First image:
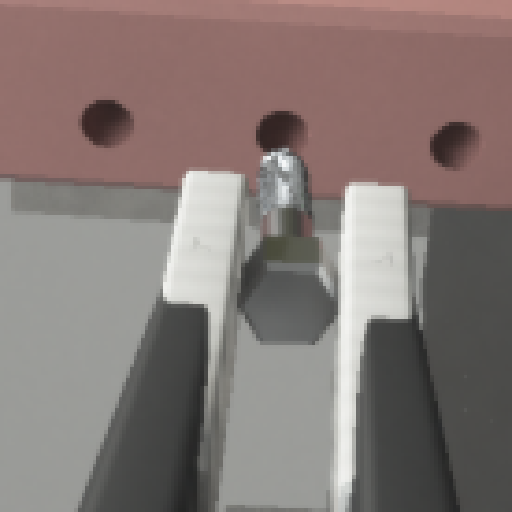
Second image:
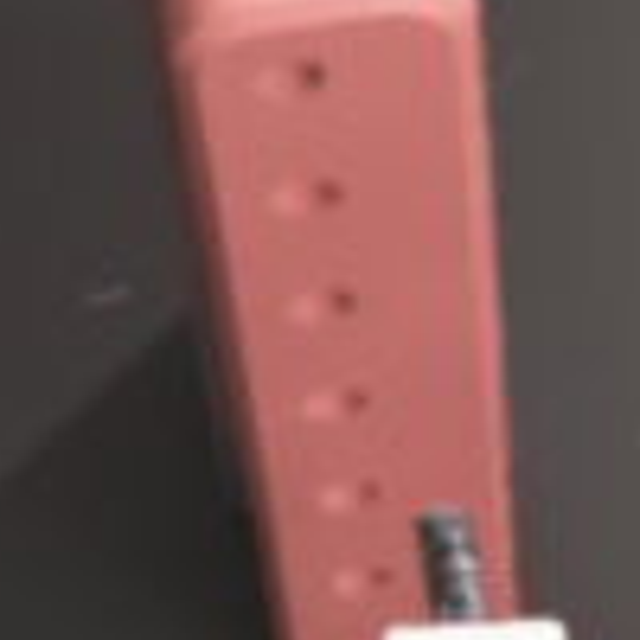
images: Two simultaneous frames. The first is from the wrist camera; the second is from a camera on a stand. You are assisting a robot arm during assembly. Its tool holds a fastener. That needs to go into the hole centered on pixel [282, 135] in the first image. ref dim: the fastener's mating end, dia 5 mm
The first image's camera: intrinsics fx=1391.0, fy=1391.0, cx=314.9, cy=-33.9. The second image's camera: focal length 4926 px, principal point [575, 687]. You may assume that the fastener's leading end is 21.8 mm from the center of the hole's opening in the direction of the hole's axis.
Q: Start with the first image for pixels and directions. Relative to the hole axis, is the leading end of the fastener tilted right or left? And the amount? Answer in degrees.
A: Left, 2.7°
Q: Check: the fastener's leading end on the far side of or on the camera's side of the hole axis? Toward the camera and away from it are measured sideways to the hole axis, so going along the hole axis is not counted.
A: Camera's side
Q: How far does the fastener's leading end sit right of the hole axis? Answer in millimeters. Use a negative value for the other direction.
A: 0.3
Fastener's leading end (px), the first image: [283, 172]
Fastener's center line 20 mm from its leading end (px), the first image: [289, 287]
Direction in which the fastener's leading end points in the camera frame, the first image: [-0.05, -0.34, 0.94]
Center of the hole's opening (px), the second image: [320, 305]
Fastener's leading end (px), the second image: [440, 518]
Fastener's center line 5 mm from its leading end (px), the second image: [450, 571]
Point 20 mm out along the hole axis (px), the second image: [355, 511]
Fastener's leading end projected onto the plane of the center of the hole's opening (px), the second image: [400, 293]
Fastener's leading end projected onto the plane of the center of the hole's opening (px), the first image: [287, 78]
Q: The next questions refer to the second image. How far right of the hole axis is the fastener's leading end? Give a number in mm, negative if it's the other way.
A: 7.1
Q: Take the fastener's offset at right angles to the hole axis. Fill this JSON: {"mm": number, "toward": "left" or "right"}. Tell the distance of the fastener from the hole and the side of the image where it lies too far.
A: {"mm": 7.1, "toward": "right"}
